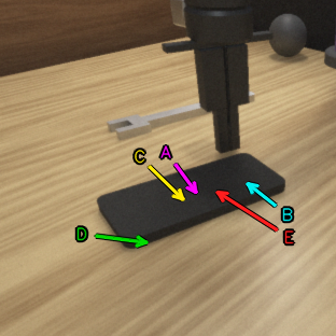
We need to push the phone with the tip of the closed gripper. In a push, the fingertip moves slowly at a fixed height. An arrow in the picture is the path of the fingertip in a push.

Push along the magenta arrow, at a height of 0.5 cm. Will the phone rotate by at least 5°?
No

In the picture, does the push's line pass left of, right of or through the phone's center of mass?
Through it

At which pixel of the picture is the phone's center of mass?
(196, 193)

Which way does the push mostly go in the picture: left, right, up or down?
down

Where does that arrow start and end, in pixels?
From (175, 164) to (195, 192)
